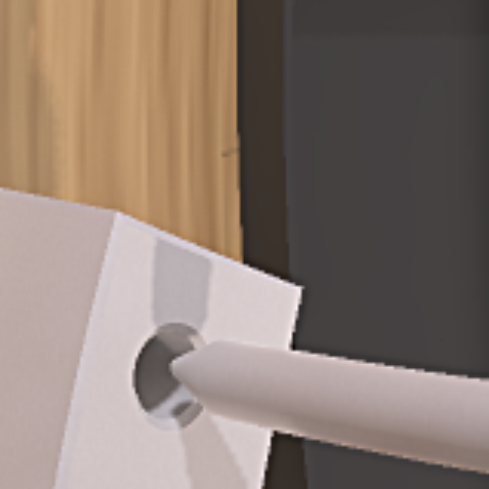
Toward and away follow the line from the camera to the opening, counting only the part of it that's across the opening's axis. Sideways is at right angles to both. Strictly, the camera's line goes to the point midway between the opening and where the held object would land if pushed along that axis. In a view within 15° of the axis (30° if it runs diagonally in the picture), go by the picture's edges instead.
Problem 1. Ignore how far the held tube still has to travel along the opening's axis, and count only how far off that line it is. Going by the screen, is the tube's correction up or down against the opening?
The correction is down on the screen.
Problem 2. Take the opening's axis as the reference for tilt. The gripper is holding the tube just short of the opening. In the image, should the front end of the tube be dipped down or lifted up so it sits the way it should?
up
